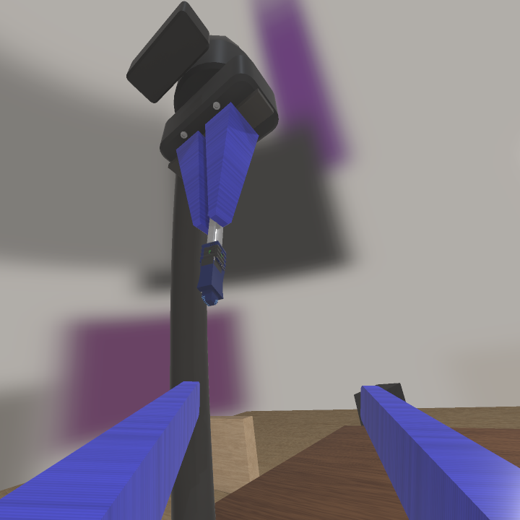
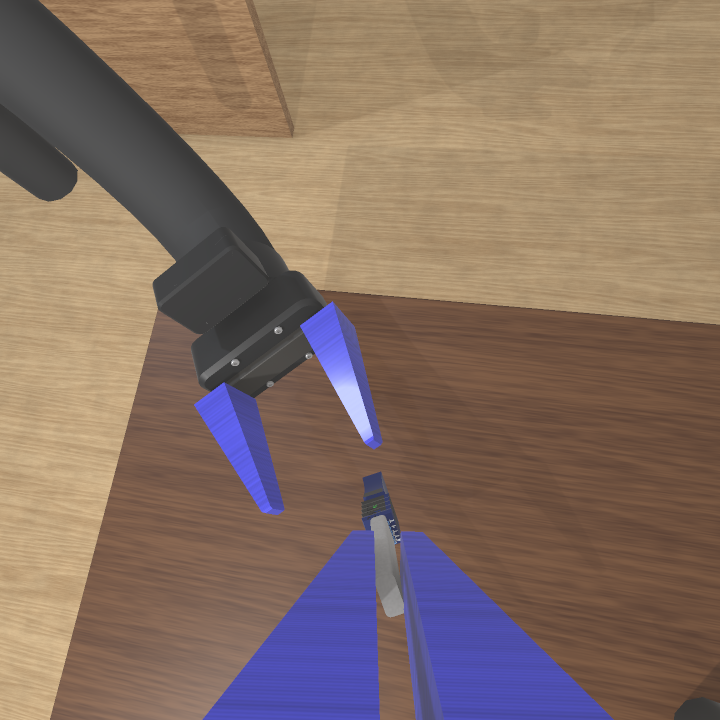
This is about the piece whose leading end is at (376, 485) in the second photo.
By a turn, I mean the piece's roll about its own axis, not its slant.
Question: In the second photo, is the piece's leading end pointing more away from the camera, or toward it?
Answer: away
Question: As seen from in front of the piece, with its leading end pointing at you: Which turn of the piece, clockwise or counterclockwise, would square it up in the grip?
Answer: counterclockwise
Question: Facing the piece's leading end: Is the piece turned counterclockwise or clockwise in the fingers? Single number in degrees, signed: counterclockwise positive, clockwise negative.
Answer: -19
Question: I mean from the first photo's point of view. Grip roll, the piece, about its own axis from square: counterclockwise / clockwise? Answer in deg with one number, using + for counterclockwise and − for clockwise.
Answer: -19
